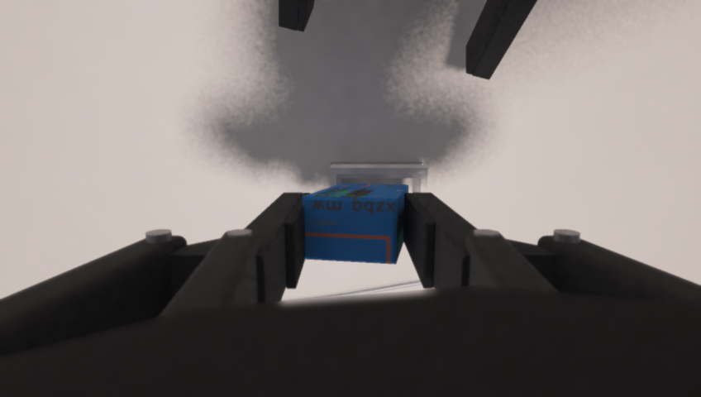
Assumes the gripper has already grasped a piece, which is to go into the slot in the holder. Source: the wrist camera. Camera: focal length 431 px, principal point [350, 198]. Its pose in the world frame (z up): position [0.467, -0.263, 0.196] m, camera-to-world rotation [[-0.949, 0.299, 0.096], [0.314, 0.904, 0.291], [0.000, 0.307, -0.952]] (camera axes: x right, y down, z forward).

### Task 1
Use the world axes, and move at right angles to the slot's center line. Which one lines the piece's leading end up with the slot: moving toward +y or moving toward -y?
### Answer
+y
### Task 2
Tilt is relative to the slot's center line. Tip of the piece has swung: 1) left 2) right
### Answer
2
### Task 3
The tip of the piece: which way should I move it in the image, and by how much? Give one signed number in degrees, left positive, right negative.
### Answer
11°
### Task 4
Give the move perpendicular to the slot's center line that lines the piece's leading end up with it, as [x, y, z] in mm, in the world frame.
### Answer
[-1.2, 2.7, 0.3]
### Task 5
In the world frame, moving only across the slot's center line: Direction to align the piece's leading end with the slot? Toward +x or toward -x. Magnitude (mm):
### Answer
-x, 1.2 mm
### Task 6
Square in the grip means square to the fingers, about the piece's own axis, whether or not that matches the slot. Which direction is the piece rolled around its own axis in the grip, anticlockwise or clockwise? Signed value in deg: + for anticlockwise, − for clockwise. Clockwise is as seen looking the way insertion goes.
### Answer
0
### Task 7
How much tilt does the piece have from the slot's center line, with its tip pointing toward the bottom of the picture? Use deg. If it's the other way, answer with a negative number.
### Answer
+5
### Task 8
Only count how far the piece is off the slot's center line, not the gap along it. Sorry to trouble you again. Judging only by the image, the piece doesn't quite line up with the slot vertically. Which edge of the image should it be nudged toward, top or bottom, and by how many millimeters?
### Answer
Bottom, 2.2 mm
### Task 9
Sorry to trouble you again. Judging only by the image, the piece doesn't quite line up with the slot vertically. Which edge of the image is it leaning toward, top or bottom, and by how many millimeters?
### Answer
Top, 2.2 mm
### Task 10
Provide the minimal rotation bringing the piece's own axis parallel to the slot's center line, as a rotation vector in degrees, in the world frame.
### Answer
[-8, -9, -1]
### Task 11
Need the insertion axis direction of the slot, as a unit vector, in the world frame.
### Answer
[0.04, 0.12, -0.99]
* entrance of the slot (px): [378, 206]
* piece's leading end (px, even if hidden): [375, 206]
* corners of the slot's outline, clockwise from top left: [341, 178], [416, 178], [414, 232], [341, 232]
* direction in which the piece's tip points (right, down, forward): [0.19, -0.10, 0.98]
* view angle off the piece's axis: 10°
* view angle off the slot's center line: 12°
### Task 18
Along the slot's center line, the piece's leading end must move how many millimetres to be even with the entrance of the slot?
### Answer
Hard to tell from nearly end-on: roughly 4 to 24 mm. A look from the side would settle it.
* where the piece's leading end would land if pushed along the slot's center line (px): [373, 200]
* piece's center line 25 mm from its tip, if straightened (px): [379, 220]
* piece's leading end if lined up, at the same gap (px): [380, 211]
